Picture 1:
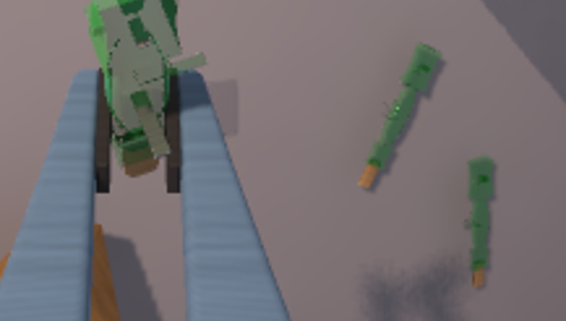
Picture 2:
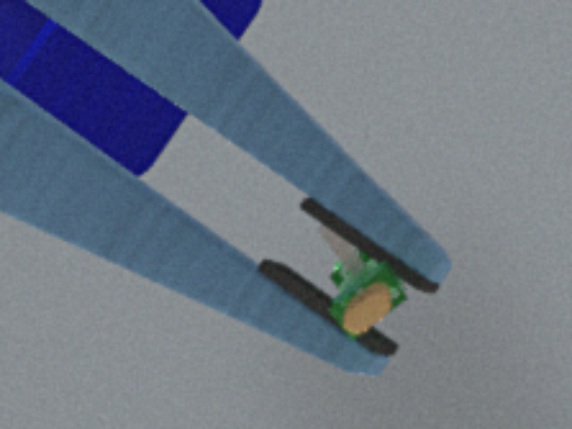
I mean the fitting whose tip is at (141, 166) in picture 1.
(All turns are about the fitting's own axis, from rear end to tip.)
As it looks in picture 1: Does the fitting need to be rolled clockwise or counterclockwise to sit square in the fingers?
clockwise

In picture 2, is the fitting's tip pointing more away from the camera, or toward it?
toward

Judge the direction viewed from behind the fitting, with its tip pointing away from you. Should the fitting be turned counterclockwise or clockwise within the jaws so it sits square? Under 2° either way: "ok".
clockwise

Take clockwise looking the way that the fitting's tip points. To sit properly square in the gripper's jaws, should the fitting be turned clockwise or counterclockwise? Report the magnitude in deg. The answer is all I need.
20° clockwise
